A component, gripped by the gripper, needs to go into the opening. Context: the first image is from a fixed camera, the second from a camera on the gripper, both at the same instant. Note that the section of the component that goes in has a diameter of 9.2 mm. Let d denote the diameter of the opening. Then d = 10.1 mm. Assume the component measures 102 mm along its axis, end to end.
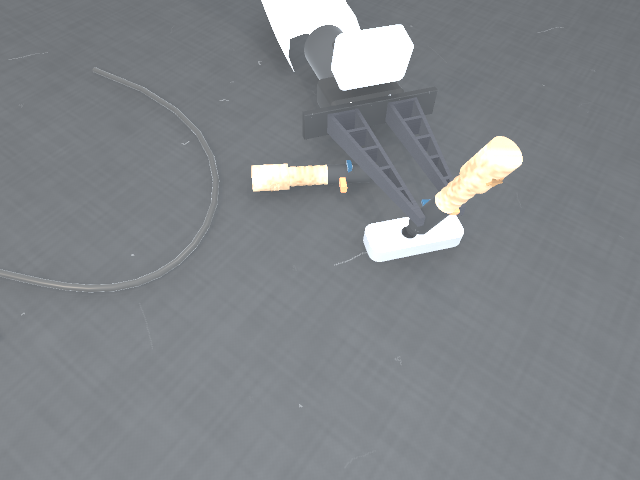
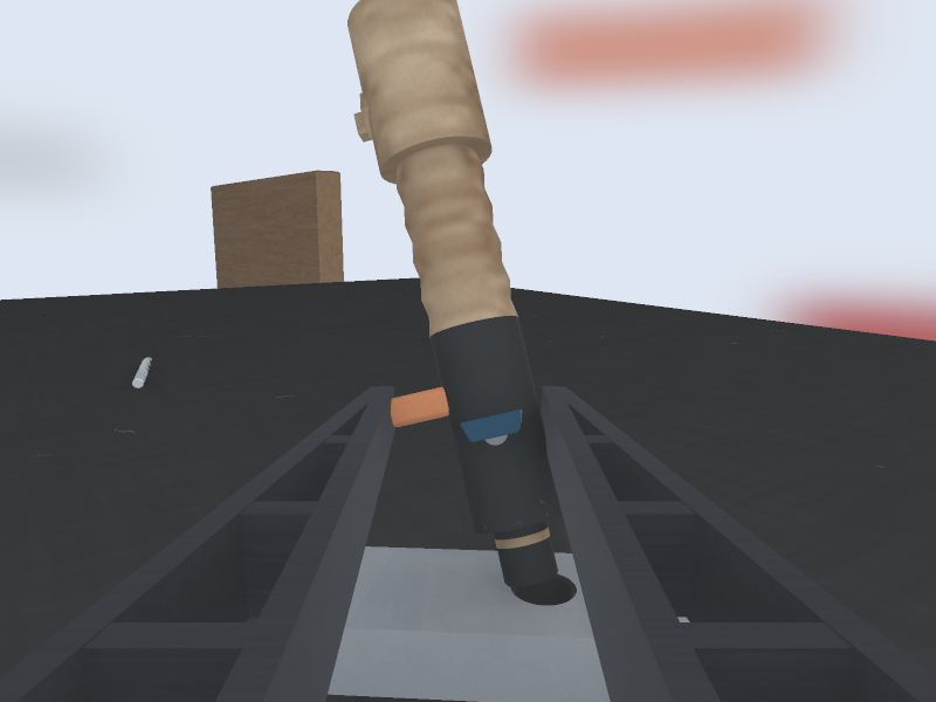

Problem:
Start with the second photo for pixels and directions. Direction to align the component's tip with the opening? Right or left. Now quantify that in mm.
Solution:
right, 2 mm
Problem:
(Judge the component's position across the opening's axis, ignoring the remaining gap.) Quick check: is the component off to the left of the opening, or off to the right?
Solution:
It's off to the left.
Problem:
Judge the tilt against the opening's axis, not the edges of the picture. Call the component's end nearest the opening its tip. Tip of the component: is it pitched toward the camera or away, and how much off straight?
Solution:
Toward, 15.2°
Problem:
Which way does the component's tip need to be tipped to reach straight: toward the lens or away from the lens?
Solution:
Away from the lens, by 15.2°.
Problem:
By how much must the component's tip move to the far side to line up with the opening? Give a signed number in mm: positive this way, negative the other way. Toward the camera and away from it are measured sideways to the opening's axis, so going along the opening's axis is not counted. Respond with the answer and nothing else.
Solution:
0
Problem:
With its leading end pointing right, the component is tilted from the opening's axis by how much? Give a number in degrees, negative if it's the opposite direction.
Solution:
14.5
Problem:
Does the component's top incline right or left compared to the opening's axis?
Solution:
left
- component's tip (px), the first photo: (411, 230)
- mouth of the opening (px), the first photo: (408, 232)
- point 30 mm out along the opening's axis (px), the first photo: (417, 205)
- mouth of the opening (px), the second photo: (543, 587)
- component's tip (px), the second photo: (531, 578)
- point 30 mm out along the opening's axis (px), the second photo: (547, 414)
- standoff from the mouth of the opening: 2 mm
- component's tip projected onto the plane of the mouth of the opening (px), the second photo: (531, 587)
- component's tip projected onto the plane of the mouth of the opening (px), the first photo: (411, 231)
